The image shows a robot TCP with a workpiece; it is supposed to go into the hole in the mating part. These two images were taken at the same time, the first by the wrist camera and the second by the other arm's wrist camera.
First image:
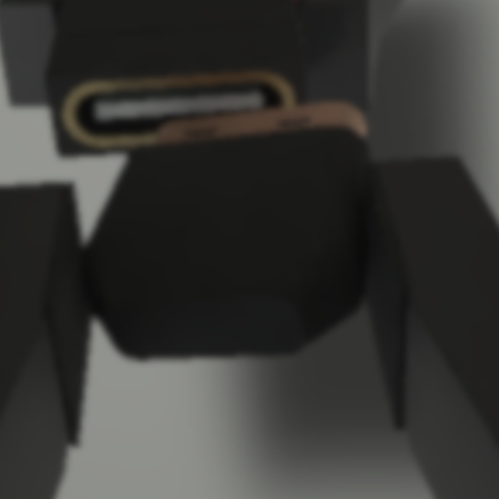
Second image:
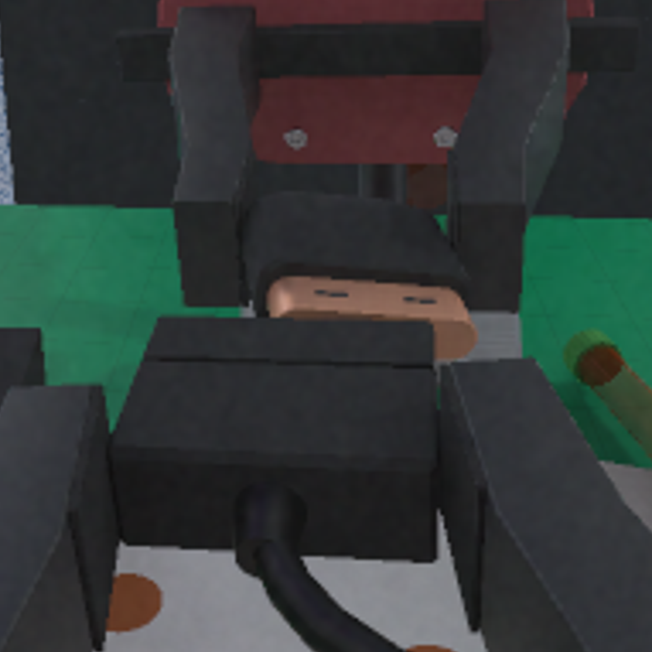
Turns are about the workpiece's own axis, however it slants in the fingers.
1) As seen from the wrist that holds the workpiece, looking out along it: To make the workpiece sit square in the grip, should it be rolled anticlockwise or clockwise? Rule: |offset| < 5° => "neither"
clockwise
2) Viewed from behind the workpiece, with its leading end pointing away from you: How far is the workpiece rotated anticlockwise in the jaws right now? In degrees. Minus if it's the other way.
12
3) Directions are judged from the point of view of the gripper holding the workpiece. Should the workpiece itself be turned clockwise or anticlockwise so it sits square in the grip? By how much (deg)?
clockwise, 12°
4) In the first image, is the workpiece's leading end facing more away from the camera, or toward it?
away
